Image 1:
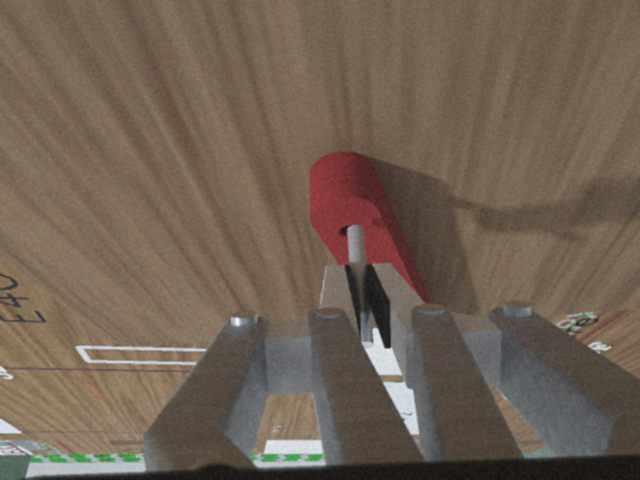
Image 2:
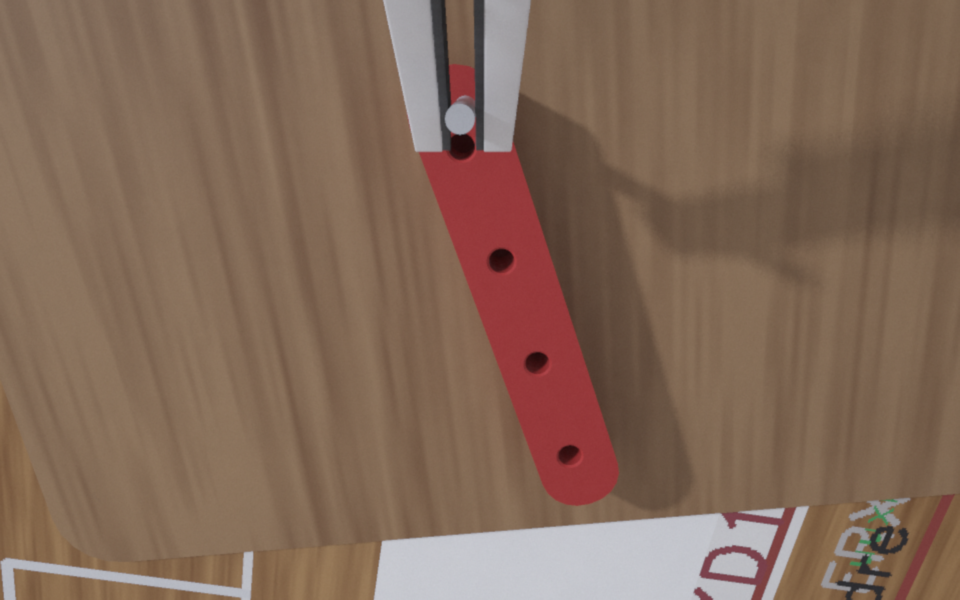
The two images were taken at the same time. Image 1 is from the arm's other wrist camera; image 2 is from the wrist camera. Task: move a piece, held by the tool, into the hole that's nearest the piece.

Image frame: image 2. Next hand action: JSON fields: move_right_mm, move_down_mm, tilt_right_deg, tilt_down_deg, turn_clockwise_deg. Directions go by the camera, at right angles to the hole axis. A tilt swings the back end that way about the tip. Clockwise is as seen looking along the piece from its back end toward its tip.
{"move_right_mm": -1.1, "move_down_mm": 8.8, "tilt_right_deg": 0, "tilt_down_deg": 0, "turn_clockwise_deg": 0}
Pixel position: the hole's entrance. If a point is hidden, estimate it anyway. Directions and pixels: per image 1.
(349, 232)
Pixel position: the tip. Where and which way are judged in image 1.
(355, 229)
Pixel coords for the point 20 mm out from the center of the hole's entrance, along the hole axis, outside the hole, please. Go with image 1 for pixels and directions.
(353, 289)
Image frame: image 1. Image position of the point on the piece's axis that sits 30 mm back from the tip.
(363, 325)
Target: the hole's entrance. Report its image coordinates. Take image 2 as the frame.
(461, 147)
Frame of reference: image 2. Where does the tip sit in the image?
(465, 107)
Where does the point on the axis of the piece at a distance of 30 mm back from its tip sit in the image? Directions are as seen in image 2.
(460, 116)
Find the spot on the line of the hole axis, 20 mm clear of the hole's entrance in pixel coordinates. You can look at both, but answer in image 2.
(458, 158)
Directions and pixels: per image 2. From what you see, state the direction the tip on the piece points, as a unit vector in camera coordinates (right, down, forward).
[0.00, -0.32, 0.95]
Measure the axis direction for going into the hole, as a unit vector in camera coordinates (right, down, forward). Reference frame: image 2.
[0.00, -0.32, 0.95]
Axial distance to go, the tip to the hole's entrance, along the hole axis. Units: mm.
5.2 mm
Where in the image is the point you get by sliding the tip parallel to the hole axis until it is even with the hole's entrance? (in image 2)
(466, 106)
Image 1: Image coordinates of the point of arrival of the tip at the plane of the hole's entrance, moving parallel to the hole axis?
(354, 215)
